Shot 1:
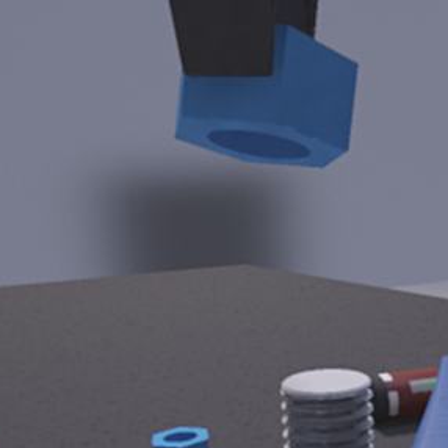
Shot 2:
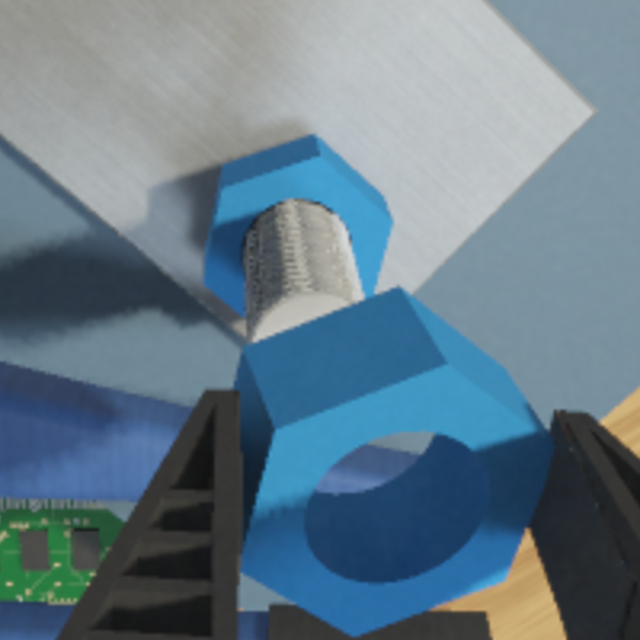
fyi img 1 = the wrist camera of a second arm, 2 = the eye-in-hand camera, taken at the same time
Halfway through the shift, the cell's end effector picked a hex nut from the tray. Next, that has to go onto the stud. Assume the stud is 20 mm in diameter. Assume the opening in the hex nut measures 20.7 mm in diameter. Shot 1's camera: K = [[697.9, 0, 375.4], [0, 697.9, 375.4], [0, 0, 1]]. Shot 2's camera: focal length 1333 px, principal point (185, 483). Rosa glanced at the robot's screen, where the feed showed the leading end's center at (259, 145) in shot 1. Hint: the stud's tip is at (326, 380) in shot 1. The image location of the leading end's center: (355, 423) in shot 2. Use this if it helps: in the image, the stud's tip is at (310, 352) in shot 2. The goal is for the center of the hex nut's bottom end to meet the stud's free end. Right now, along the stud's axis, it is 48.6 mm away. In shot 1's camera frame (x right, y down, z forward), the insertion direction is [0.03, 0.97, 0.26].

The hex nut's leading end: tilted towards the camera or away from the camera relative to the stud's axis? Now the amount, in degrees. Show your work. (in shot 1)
If it were straight, the hex nut would be seen about 94° from end-on
It's seen about 103° from end-on
Its rear end leans 103 - 94 = 9° away from the camera, so its leading end points towards the camera
Final answer: towards, 9°

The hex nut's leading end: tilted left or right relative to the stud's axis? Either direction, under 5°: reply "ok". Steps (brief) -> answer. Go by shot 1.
Leading end at (259, 145)
10 mm back along its center line: (264, 94)
If it were straight, that would be at (255, 92)
The difference has a component of 8.5 px right
At about 5.09 px/mm, that's 8.5 / 5.09 = 1.7 mm
Its rear end leans asin(1.7 / 10) = 10° that way, so its leading end points left
Final answer: left

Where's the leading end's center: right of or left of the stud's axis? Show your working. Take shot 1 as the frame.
Leading end at (259, 145), stud at (326, 380)
Gap along the axis ≈ 48.6 mm
Pushed straight on, it lands at (275, 378)
Its miss has a component of 50.8 px left
Scale that way ≈ 4.63 px/mm
Offset = 50.8 / 4.63 = 11.0 mm
Final answer: left

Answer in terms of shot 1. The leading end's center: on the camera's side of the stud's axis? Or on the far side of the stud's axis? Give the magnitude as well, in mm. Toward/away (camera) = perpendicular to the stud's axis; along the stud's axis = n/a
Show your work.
Shot 1: leading end at (259, 145), stud at (326, 380)
Shot 2: leading end at (355, 423), stud at (310, 352)
Let g be the gap along the axis, d the offset away from shot 1's camera, and s the offset to the right in shot 1
s ≈ -11.0 mm
In shot 1 it looks 47.8 mm out along the axis: 0.97 g + 0.26 d + 0.01 s = 47.8
In shot 2 it looks 4.1 mm across the axis (right is positive): 1.0 d - 0.03 s = 4.1
Solving: g = 48.4 mm, d = 3.8 mm
Final answer: far side, 3.8 mm
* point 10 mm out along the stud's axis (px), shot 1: (324, 334)
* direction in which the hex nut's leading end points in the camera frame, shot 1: [-0.12, 0.99, 0.07]
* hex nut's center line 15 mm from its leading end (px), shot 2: (392, 499)
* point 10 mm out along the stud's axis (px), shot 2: (314, 378)
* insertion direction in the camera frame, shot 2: [0.03, -0.47, 0.88]
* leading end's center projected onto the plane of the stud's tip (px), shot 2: (328, 282)
